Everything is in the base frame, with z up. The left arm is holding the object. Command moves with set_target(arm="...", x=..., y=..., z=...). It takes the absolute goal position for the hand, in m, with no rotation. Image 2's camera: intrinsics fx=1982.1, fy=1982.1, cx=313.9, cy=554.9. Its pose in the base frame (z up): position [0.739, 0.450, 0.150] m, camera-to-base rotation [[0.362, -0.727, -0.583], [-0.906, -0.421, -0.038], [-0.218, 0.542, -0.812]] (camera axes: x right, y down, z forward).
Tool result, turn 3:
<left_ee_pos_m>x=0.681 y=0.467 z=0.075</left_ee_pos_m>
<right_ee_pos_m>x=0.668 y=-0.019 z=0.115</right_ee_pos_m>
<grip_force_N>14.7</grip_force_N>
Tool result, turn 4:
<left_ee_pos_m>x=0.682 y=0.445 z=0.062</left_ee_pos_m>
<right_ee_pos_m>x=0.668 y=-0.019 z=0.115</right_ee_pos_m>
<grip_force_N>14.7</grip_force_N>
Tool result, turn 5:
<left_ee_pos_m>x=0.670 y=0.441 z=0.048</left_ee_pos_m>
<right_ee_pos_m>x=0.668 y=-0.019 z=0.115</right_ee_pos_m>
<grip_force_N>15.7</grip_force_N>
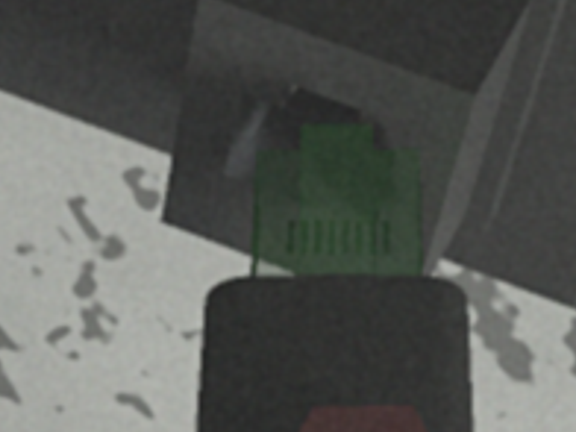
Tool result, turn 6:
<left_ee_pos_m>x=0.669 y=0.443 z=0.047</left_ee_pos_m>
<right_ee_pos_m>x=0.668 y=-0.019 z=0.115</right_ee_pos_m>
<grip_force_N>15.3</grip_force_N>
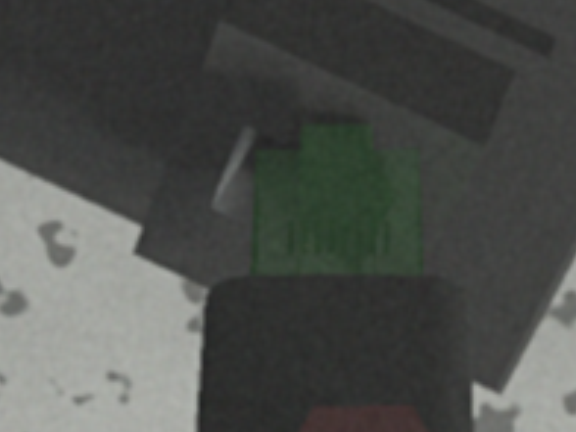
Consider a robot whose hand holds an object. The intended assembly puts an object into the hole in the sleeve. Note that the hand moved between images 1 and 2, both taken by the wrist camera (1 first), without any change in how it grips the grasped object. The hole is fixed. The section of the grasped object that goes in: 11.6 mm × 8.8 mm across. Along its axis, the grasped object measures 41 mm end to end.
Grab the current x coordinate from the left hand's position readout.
0.669
